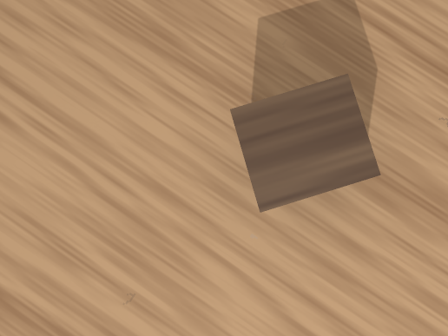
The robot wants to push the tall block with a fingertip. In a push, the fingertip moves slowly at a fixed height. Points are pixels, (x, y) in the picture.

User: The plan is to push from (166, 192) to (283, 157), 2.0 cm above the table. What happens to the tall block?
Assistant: It slides along with almost no turn.
